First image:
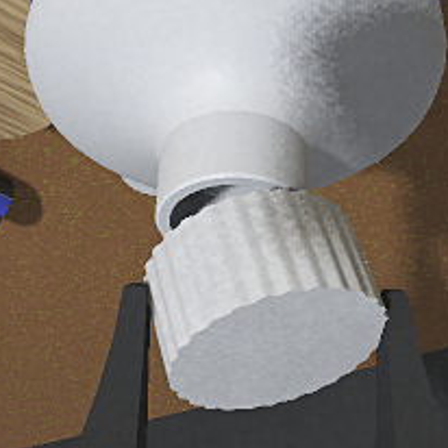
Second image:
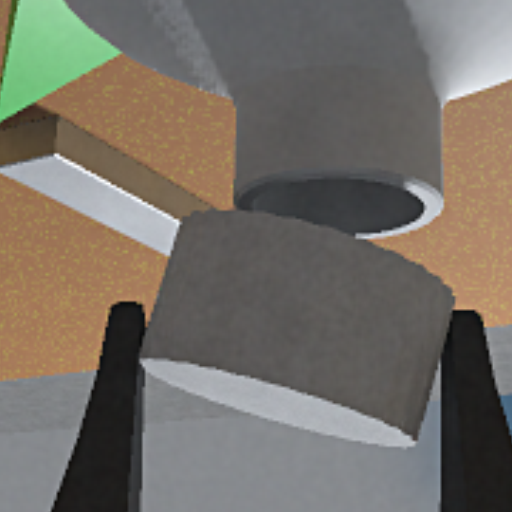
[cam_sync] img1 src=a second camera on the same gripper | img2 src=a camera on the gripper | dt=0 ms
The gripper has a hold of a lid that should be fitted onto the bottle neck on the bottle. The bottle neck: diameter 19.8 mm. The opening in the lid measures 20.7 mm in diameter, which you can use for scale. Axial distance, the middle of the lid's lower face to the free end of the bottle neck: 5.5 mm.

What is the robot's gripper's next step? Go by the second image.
Tilt the lid's tail end 15° right and 2° closer to the camera, pivoting on its leading end. Move the lid 2 mm right. Then push it straight on.
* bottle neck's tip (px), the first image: [233, 222]
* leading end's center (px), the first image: [249, 260]
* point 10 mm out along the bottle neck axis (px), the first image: [233, 291]
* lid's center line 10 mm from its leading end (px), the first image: [271, 327]
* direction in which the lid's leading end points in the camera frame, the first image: [-0.26, -0.84, 0.47]
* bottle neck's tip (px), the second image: [338, 208]
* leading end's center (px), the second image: [317, 264]
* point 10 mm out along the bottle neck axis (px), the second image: [337, 312]
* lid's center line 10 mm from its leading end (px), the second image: [287, 366]
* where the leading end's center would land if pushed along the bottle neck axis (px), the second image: [317, 208]
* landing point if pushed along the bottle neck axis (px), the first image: [249, 223]
